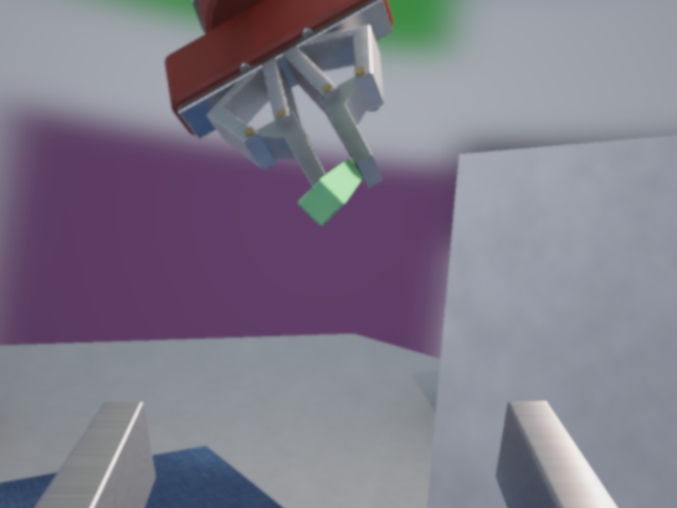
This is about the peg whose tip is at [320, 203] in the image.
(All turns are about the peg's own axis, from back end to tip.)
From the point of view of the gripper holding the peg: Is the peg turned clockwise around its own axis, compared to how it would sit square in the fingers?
Yes

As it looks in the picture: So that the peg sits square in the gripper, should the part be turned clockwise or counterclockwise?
Clockwise

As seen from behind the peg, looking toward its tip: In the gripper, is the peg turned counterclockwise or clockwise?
Clockwise

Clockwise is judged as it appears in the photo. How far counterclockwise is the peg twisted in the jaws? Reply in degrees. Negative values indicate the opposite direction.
17
